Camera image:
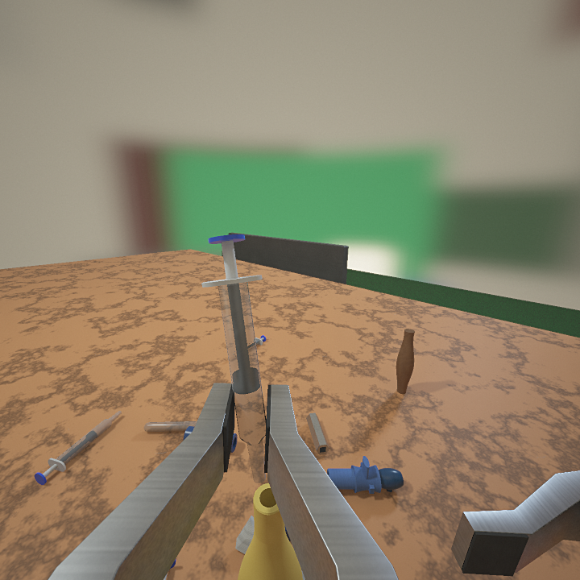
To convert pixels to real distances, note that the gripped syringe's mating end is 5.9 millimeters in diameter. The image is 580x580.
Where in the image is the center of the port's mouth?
(269, 497)
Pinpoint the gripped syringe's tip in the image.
(259, 478)
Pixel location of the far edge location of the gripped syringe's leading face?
(259, 473)
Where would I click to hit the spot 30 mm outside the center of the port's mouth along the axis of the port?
(268, 437)
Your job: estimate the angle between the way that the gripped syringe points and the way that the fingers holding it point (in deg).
106°
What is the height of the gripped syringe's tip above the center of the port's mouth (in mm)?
14.8 mm
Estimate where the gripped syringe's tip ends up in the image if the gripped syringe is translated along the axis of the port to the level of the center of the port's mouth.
(260, 507)
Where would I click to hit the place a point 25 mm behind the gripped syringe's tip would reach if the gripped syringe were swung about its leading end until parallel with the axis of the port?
(258, 424)
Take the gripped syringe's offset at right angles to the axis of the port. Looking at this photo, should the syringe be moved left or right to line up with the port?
It should be moved right.
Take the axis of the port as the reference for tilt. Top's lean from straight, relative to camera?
12° away from the camera.
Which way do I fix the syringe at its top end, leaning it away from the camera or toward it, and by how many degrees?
Toward the camera, 12°
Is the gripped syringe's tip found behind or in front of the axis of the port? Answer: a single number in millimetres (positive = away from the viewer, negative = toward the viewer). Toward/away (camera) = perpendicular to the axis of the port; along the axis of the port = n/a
-3.7
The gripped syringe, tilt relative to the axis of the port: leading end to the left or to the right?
Right
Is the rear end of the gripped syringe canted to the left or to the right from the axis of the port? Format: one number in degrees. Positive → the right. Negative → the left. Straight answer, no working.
-6
